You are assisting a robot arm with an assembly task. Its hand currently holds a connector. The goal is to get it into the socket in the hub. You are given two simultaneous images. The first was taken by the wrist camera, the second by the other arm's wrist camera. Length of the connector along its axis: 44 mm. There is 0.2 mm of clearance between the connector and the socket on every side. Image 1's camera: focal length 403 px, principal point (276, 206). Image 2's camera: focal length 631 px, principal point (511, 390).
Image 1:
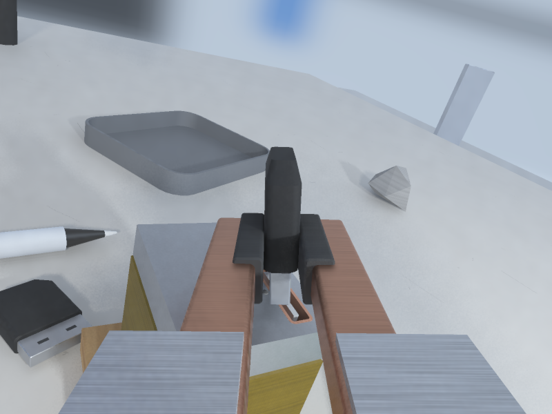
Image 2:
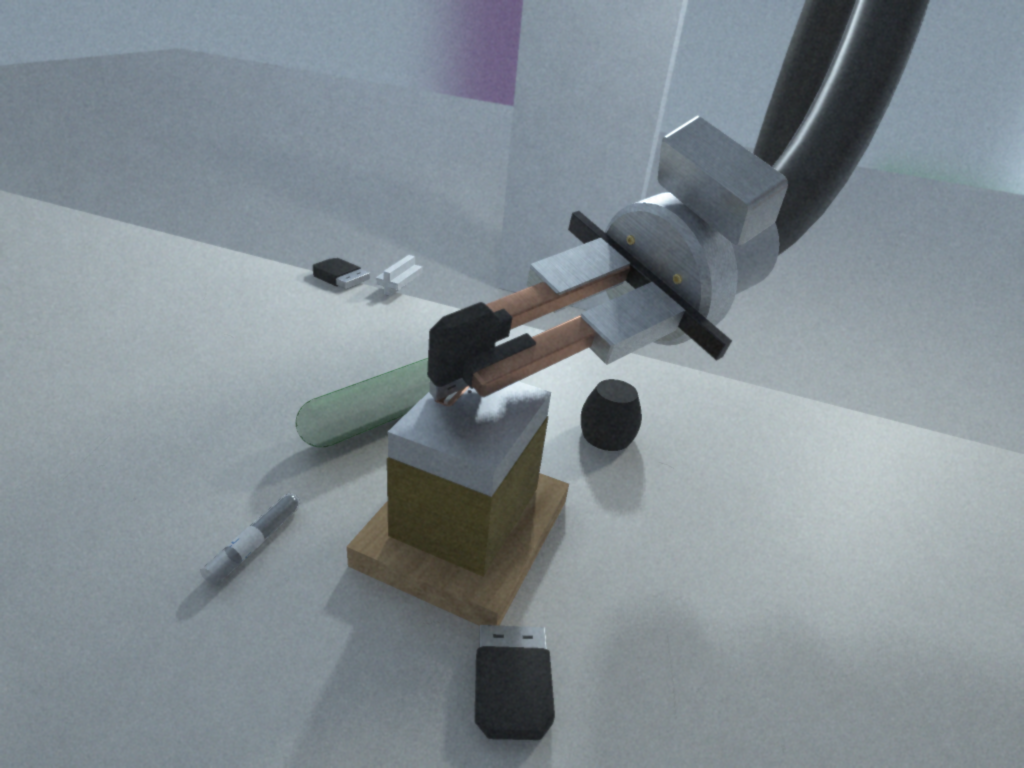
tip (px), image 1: (278, 282)
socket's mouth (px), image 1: (280, 290)
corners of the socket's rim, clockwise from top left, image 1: (254, 265), (270, 264), (310, 318), (292, 321)
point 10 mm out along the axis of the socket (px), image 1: (289, 266)
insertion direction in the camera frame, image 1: [-0.26, 0.86, 0.43]
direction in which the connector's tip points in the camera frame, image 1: [-0.03, 0.95, 0.32]
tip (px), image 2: (458, 384)
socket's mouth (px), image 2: (457, 387)
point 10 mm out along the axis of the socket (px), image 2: (458, 369)
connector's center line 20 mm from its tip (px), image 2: (461, 355)
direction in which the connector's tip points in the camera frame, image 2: [-0.13, 0.63, 0.76]
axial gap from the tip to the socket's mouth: 3 mm
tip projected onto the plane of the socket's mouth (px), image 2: (458, 389)
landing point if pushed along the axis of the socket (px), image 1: (276, 288)
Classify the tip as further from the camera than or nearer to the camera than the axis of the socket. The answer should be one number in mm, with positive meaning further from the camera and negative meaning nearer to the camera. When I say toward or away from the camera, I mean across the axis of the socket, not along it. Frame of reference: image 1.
0
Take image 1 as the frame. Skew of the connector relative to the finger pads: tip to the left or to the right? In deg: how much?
0°
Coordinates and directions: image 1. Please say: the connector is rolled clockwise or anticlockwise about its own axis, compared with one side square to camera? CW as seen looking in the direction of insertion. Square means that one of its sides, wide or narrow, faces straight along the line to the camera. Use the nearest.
anticlockwise
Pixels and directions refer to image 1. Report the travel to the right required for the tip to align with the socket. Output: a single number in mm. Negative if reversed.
2
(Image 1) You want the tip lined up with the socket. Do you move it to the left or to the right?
right
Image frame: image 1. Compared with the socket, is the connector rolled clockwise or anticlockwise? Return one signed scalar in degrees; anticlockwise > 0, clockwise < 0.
-28
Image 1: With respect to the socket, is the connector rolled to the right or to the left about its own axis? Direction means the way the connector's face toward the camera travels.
left
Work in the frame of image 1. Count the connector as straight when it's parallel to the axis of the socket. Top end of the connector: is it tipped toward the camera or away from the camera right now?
away
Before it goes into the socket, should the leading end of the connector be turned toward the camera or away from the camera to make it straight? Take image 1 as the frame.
away
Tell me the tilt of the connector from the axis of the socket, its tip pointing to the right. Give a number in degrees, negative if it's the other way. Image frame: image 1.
15
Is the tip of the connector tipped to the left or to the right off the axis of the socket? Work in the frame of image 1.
right
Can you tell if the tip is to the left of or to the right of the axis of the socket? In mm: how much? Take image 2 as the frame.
0 mm
